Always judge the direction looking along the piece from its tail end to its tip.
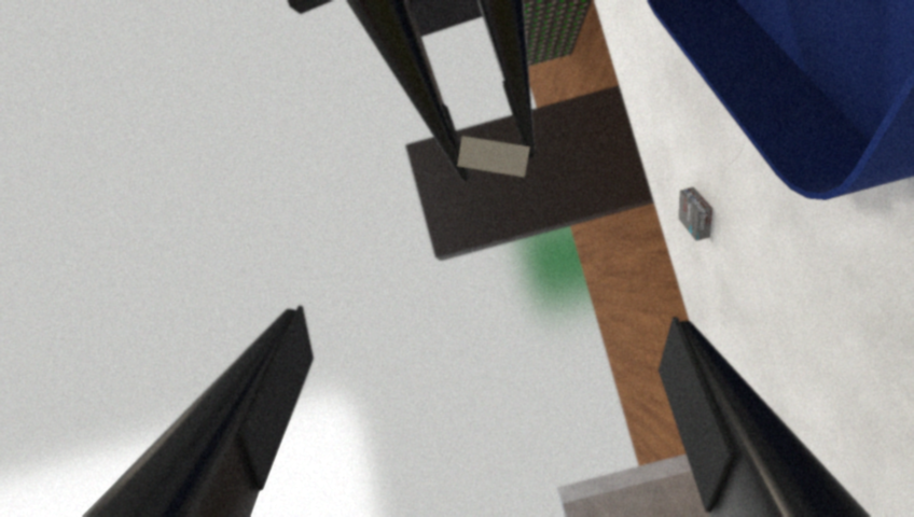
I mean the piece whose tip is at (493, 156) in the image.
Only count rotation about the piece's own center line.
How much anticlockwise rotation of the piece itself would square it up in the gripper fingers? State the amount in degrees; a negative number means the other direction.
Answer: -29
